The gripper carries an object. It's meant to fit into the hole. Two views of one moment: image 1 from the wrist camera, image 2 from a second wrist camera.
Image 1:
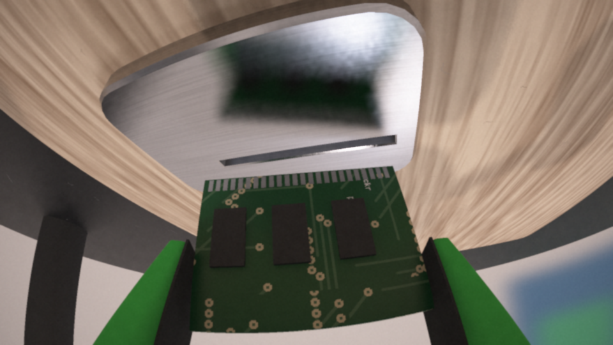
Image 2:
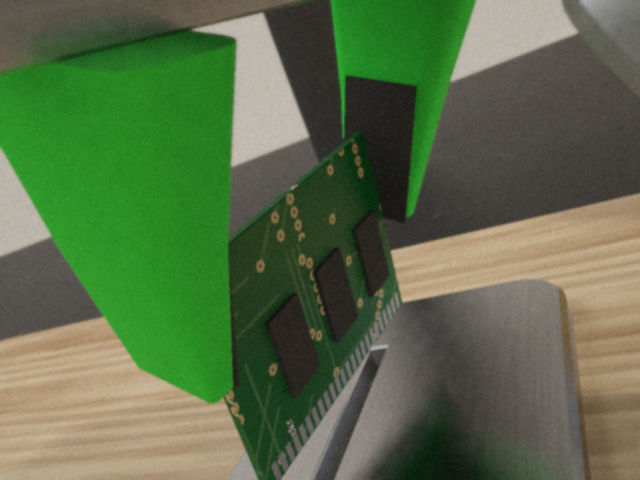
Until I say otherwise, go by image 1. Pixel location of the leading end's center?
(299, 174)
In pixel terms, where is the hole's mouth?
(302, 152)
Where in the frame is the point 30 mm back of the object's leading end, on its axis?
(310, 288)
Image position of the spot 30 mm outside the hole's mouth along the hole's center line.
(302, 258)
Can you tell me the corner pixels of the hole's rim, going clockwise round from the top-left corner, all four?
(218, 161), (395, 135), (395, 143), (224, 167)
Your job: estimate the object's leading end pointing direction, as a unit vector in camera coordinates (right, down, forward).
[-0.09, -0.77, 0.63]
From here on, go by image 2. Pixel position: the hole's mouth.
(346, 422)
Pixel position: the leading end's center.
(344, 382)
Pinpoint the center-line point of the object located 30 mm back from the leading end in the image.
(301, 240)
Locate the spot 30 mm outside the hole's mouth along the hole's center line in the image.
(287, 283)
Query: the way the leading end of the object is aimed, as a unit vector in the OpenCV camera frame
[0.25, 0.87, 0.43]
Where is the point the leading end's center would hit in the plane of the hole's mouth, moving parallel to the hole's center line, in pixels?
(360, 421)
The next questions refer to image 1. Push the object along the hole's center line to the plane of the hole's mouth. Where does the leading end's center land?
(299, 146)
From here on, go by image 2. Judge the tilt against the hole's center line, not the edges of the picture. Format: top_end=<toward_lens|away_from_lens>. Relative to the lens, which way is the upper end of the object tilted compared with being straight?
top_end=toward_lens
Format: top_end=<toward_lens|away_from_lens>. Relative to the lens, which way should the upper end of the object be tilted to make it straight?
top_end=away_from_lens
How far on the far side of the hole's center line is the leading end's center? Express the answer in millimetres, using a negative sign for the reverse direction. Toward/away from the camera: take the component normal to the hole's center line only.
-1.5
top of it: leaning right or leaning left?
right
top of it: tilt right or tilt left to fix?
left
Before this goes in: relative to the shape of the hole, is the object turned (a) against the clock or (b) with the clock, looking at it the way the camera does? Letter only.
b
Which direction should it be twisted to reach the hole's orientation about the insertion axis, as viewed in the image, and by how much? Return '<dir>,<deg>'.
counterclockwise,14
